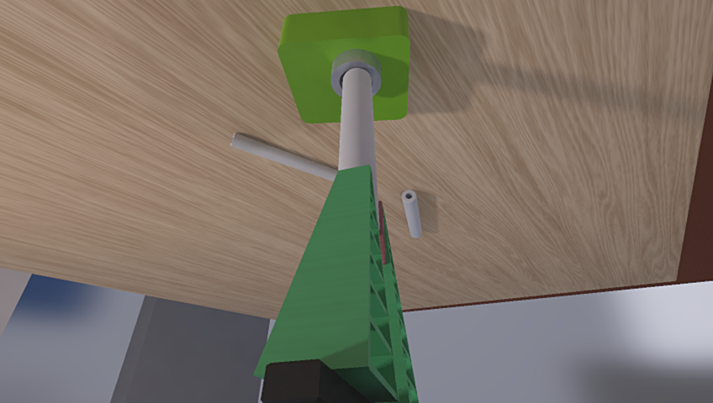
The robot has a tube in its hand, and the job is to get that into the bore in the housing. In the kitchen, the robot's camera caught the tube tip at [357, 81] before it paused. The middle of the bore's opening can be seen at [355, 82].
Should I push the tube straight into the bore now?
Not yet. Swing the tube's tail end 12° further from the camera, pivoting on its tip. Move the tube 4 mm further from the camera. Then push it straight in.
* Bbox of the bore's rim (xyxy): [339, 68, 372, 94]
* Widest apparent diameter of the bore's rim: 33 px
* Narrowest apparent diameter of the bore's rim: 26 px
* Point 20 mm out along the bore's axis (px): [354, 106]
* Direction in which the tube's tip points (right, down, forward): [0.00, -0.76, 0.65]
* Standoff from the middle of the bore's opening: 4 mm
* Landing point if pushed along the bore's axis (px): [357, 77]
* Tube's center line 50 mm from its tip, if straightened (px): [354, 147]
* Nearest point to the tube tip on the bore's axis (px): [355, 86]
